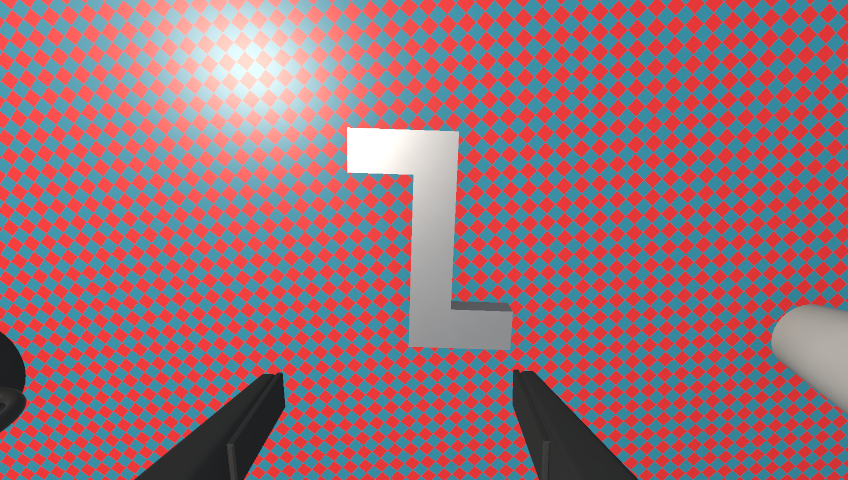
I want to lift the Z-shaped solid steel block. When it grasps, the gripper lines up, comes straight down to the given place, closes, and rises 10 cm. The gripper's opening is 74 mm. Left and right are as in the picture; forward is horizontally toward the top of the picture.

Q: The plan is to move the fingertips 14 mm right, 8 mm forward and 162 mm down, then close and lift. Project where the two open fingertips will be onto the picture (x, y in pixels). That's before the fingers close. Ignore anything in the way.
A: [379, 255] and [485, 253]

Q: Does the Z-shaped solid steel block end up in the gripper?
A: Yes.

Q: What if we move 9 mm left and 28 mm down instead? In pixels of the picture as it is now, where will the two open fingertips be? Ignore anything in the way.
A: [286, 350] and [475, 348]

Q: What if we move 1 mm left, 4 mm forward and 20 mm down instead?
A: [298, 351] and [499, 349]

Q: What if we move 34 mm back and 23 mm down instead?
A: [308, 437] and [497, 435]

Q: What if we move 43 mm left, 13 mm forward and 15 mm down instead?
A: [175, 331] and [384, 329]
